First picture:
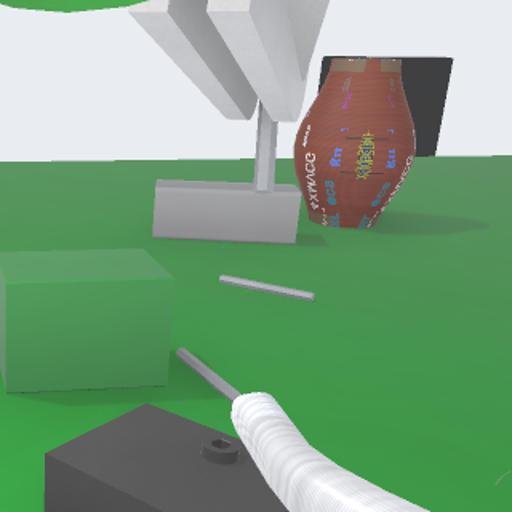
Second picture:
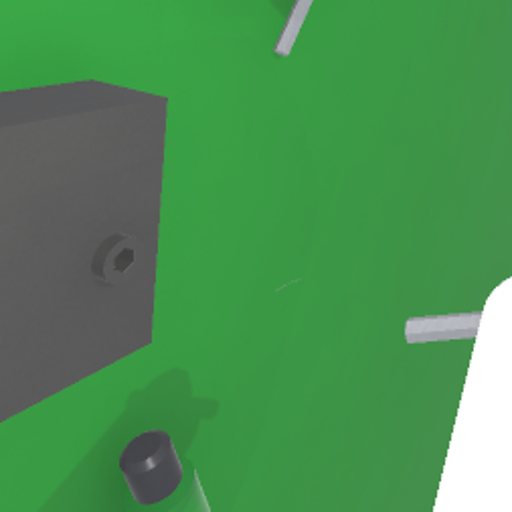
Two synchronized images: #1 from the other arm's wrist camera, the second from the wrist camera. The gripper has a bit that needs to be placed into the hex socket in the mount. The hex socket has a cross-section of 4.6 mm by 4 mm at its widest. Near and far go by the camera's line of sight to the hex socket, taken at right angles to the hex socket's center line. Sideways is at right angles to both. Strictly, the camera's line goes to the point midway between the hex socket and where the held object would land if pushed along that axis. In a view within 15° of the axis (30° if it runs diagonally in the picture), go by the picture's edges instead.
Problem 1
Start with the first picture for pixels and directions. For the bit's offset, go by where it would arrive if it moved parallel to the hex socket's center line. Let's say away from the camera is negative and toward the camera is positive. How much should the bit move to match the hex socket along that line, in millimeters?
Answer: +5.7 mm
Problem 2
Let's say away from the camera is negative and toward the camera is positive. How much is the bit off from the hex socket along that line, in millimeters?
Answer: -5.7 mm
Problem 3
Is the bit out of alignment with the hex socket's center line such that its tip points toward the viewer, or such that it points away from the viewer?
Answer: toward
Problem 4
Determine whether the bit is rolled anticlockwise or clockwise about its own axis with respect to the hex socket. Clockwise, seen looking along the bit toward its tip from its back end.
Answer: anticlockwise
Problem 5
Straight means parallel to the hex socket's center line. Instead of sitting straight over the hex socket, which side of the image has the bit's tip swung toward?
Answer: Right
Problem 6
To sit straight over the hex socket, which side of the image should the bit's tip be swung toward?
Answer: Left
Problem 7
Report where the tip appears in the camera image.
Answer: (263, 192)
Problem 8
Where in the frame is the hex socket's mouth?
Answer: (221, 443)
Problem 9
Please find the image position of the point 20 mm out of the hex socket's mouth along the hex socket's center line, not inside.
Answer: (229, 361)
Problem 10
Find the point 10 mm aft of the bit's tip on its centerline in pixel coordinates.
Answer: (266, 143)
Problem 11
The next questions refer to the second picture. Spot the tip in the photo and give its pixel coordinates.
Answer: (407, 330)
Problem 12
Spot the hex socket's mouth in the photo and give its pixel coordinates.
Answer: (124, 260)
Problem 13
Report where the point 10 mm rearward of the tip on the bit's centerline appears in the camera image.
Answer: (467, 325)
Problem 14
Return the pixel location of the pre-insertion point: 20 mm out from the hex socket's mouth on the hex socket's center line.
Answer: (210, 289)
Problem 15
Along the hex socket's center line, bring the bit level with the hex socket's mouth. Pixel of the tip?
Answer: (154, 247)
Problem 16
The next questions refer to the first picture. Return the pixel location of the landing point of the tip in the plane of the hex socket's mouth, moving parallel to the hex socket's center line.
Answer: (235, 434)
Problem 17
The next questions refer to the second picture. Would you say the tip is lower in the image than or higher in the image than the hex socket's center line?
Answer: higher
